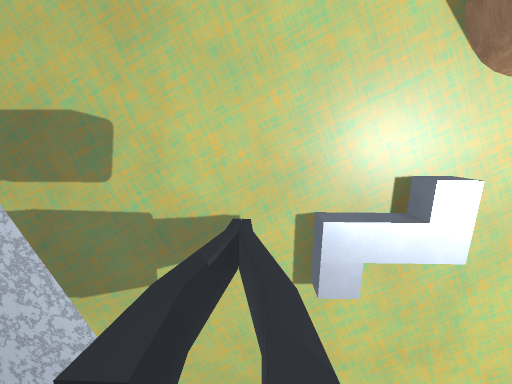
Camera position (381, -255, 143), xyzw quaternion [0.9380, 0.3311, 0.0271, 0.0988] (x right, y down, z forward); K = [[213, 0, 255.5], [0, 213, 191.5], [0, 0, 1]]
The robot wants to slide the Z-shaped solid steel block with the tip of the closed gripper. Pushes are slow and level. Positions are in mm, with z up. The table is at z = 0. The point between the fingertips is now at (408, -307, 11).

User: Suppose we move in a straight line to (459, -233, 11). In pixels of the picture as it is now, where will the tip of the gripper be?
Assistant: (377, 198)

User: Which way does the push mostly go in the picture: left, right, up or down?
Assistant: right

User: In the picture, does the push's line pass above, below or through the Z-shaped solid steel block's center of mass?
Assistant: Above it

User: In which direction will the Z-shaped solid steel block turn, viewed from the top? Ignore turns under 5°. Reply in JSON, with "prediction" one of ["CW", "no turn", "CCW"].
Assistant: {"prediction": "CW"}
